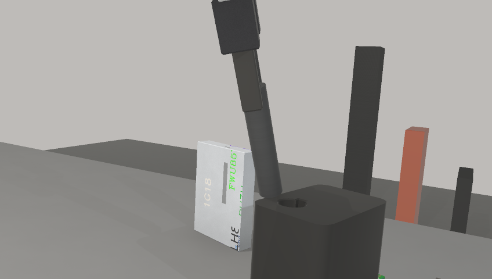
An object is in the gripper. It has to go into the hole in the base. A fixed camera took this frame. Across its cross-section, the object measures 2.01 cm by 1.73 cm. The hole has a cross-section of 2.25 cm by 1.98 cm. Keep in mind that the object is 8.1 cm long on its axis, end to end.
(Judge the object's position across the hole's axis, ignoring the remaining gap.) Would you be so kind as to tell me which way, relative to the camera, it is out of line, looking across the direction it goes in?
Away from the camera
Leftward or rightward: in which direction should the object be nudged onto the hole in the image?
Rightward
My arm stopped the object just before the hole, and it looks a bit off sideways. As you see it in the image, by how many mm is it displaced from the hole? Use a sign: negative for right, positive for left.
+16 mm
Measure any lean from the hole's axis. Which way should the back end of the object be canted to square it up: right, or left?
It should be canted right.
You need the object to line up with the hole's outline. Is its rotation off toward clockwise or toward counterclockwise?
It's off toward counterclockwise.
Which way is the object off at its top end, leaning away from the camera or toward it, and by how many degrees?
Toward the camera, 16°
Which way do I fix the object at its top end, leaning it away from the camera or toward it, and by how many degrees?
Away from the camera, 16°
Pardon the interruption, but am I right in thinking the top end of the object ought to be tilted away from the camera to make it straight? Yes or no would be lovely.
Yes
